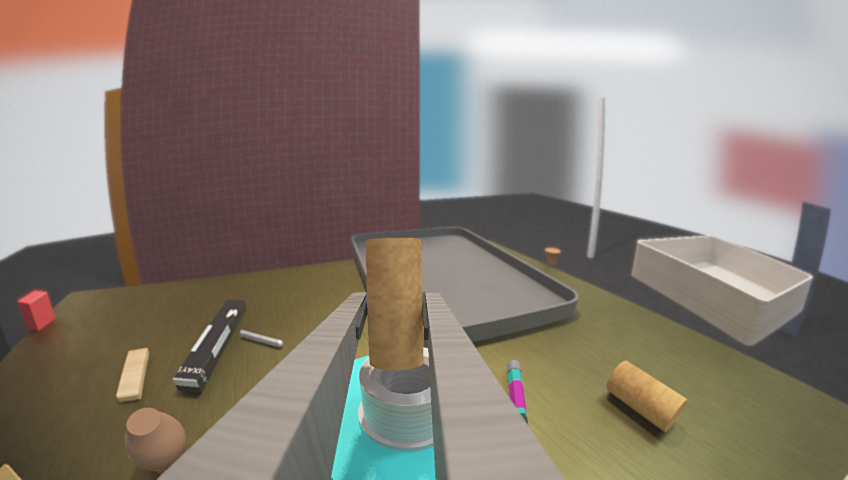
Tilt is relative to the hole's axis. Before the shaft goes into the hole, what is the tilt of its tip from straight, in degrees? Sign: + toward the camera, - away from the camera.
+20°
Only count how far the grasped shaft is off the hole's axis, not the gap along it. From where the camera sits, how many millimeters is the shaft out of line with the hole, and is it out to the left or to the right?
3.7 mm, to the left
